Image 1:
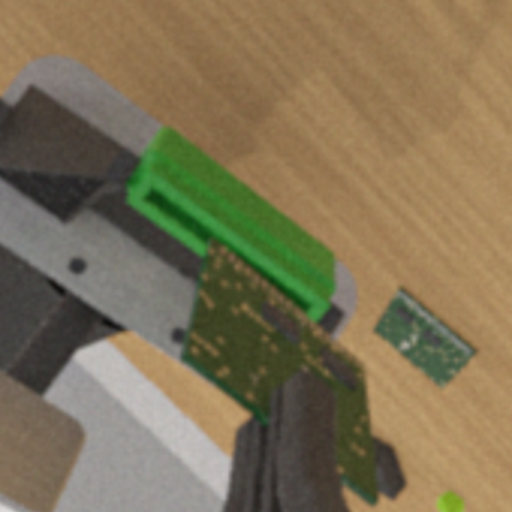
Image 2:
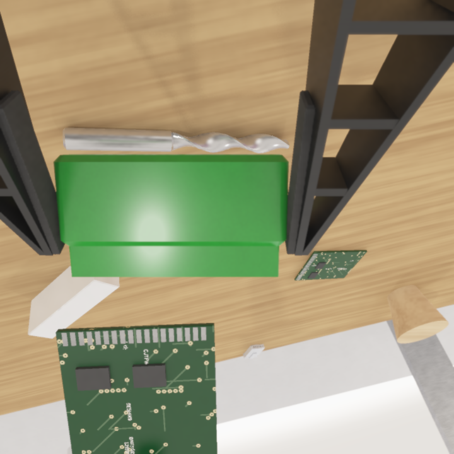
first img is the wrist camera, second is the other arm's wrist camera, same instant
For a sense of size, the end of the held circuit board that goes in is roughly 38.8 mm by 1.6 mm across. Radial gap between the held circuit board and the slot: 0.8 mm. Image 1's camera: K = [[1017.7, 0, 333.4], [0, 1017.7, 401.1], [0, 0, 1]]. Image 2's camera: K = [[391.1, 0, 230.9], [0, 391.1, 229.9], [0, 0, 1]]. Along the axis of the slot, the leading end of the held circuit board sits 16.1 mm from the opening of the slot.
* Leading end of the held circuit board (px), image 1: (288, 305)
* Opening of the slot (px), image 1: (231, 254)
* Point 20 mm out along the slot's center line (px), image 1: (223, 298)
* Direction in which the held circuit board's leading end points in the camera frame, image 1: [-0.02, -0.49, 0.87]
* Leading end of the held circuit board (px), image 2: (136, 326)
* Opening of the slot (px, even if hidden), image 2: (177, 271)
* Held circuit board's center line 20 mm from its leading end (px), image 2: (141, 396)
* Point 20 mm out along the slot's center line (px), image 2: (179, 351)
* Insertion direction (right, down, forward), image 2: [0.00, -0.98, -0.21]
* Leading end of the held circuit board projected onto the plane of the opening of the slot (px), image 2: (132, 264)
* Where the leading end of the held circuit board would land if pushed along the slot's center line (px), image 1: (290, 270)
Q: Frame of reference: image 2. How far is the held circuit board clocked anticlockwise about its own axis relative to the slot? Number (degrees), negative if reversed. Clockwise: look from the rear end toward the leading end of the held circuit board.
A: -3
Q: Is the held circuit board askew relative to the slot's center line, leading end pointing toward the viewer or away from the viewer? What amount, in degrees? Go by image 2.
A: 2° toward
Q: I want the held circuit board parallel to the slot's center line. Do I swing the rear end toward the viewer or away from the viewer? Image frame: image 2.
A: Toward
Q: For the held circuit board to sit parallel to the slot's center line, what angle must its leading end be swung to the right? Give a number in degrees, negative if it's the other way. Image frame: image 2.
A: 1
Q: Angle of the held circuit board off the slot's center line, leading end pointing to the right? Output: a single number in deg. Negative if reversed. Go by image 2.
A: -1
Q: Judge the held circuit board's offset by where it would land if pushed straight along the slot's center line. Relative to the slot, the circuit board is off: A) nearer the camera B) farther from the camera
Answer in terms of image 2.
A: B
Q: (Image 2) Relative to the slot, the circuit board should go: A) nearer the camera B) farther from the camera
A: A
